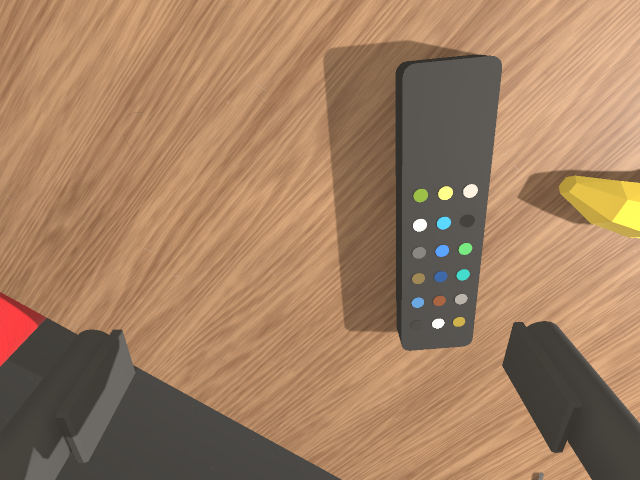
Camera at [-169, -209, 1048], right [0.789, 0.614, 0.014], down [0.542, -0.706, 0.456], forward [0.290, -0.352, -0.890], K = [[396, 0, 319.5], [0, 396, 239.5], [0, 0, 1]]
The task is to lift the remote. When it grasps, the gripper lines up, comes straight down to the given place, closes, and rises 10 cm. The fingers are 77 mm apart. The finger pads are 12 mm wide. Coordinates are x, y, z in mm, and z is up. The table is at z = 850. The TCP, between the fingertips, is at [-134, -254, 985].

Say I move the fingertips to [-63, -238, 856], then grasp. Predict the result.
It's held firmly, and lifts cleanly.

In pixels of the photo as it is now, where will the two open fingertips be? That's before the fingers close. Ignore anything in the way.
[365, 222] and [509, 220]
